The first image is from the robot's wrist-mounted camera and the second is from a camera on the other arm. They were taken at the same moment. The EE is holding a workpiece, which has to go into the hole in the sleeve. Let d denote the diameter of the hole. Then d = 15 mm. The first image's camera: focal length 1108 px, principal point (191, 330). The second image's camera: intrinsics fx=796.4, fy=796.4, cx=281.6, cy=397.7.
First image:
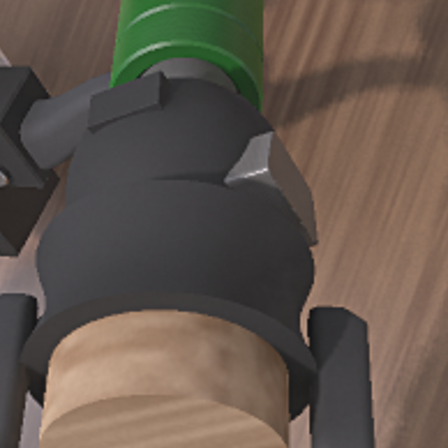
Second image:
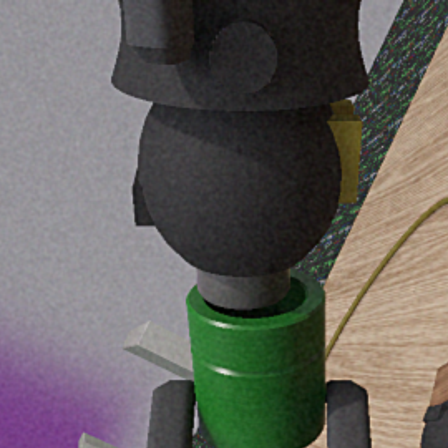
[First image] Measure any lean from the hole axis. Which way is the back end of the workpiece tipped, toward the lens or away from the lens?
Away from the lens
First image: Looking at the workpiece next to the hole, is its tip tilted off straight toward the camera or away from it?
Its tip is tilted off toward the camera.
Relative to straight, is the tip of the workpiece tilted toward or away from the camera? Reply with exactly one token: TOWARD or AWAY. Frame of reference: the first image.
TOWARD
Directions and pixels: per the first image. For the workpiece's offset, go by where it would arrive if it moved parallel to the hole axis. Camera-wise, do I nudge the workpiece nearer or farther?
farther
